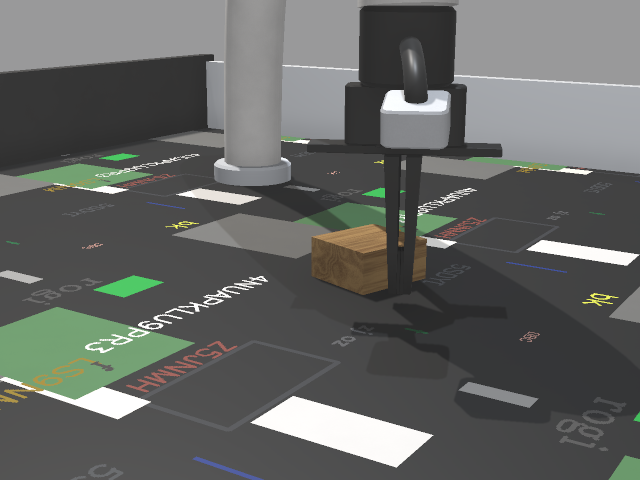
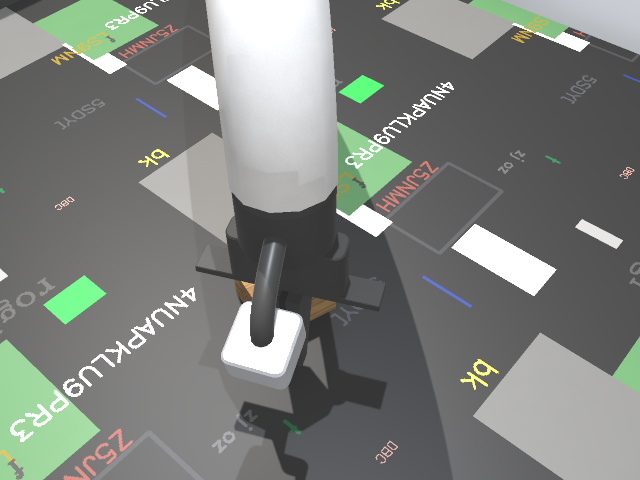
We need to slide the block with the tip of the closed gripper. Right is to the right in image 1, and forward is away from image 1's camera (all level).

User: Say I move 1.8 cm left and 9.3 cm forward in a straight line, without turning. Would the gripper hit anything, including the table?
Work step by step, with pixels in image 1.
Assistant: Path of the gripper's tip: (399, 292) to (367, 255)
Height above the table: 0.9 cm to 0.9 cm
After 2.1 cm, a finger hits the block at (381, 249).
Answer: Yes.
